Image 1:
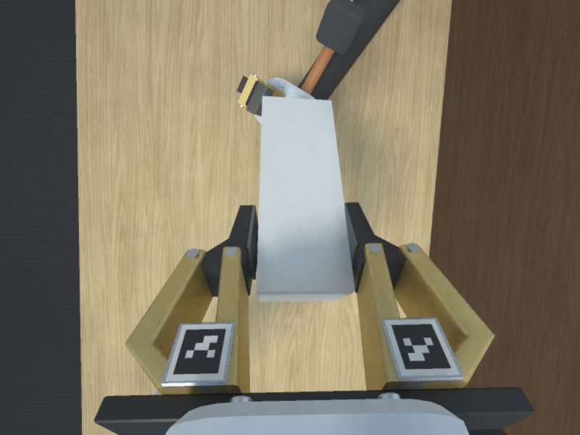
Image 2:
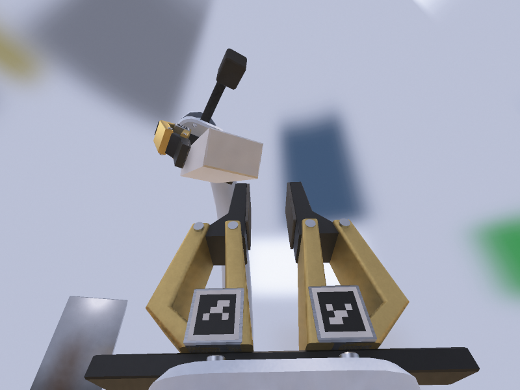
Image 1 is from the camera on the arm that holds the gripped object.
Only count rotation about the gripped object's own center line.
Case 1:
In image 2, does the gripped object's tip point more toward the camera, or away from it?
toward
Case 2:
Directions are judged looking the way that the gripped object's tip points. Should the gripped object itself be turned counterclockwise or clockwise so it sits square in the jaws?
counterclockwise
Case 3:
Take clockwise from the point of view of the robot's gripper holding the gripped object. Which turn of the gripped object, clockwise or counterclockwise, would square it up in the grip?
counterclockwise
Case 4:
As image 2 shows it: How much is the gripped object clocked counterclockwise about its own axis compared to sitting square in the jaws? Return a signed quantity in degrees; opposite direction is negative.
+7
